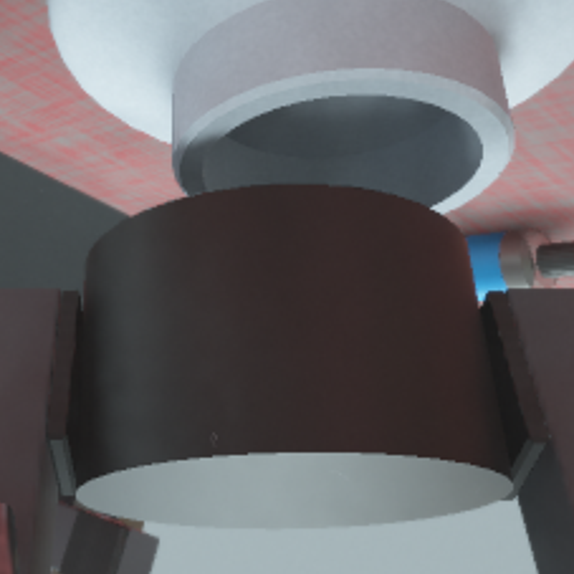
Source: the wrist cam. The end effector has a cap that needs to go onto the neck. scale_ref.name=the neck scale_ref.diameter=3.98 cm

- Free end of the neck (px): [339, 170]
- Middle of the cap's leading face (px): [272, 270]
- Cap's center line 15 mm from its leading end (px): [280, 393]
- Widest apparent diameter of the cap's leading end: 381 px
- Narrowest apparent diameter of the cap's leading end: 148 px
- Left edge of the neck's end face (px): [181, 182]
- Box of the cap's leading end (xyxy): [85, 181, 466, 331]
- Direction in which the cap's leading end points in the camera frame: [0.01, -0.86, 0.51]
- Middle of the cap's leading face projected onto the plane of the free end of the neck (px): [267, 199]
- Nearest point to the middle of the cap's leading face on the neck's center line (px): [347, 244]
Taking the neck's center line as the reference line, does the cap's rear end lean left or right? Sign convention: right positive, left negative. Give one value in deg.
+1
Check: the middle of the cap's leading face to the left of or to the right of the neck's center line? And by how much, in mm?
8.9 mm left
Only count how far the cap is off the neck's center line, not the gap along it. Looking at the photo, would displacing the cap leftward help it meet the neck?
No
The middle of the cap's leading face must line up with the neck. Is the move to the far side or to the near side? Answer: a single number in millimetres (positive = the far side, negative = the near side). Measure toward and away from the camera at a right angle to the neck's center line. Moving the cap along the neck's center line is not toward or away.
-6.2
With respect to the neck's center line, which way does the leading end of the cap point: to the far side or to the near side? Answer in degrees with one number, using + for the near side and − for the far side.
0
